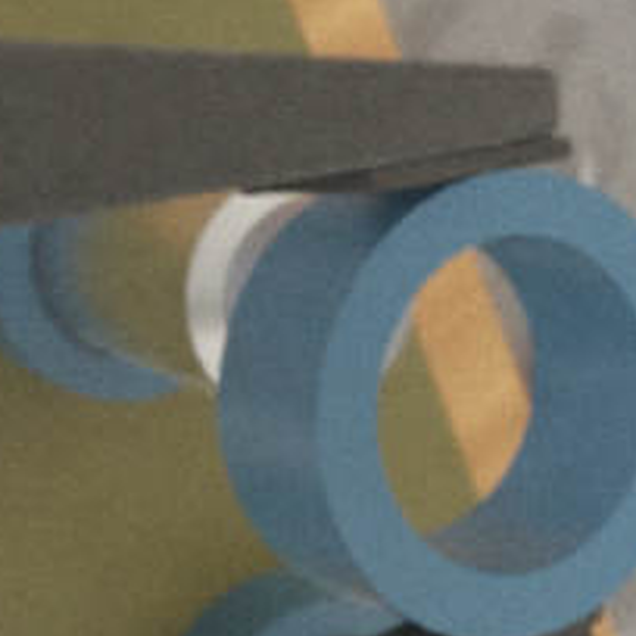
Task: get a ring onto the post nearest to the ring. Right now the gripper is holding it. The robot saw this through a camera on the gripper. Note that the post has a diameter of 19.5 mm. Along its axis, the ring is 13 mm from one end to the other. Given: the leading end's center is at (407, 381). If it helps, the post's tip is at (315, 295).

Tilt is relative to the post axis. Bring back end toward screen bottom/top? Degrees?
Toward screen bottom, 3°
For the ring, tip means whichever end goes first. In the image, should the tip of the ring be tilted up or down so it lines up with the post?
up
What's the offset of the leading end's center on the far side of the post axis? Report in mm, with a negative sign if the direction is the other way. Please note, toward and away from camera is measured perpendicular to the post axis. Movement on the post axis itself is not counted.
-3
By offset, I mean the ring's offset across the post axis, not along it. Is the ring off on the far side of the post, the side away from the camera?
No
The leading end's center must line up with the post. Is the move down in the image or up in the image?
Up
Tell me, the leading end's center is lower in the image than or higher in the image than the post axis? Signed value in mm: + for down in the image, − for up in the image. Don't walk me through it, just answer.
4
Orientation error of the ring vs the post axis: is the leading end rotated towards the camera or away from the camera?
Towards
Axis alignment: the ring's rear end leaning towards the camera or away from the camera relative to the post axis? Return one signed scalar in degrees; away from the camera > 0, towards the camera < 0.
3
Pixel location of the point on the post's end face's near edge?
(226, 269)
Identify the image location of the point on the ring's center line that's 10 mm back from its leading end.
(495, 398)
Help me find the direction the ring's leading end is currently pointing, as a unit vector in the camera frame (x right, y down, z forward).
[-0.55, 0.04, 0.83]
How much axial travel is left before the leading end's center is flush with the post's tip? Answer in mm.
23 mm
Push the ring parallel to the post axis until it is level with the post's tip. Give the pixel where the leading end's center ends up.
(263, 336)
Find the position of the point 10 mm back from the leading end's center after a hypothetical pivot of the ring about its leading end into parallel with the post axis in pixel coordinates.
(484, 405)
